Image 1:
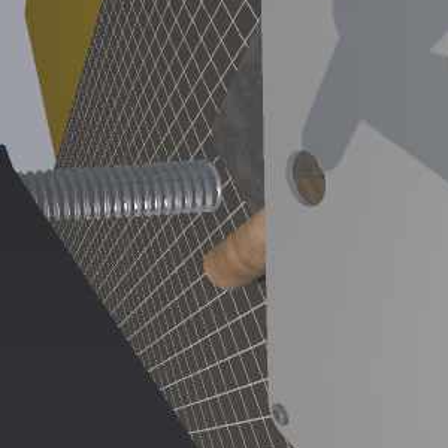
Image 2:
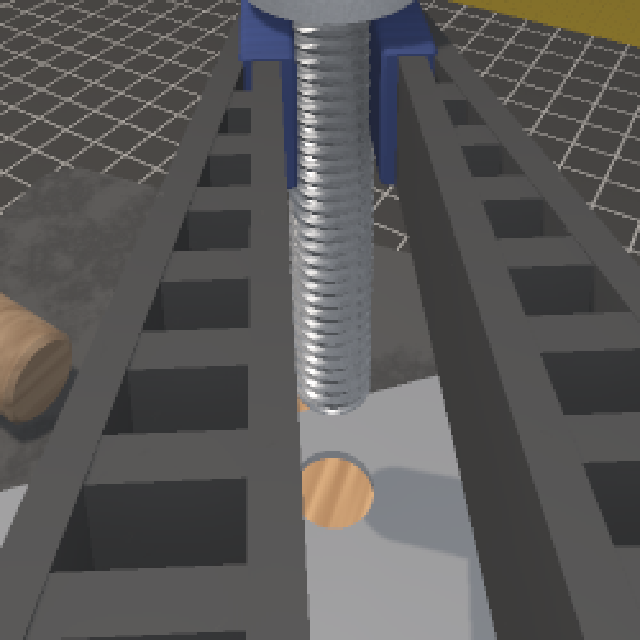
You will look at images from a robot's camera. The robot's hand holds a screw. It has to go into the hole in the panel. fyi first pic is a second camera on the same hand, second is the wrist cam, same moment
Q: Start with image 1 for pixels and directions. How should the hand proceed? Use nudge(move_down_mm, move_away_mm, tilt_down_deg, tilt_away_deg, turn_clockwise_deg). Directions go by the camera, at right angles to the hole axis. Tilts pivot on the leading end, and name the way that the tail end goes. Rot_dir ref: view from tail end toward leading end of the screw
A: nudge(-0.2, 0.2, 0, 0, 0)
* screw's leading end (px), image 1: [209, 185]
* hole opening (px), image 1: [304, 178]
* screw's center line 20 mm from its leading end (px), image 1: [121, 190]
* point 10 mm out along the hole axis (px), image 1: [260, 181]
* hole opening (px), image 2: [333, 487]
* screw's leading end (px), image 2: [331, 383]
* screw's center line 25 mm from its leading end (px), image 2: [331, 247]
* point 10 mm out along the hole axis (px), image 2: [332, 440]
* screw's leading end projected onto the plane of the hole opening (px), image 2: [332, 489]
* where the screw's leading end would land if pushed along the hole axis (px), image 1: [305, 178]
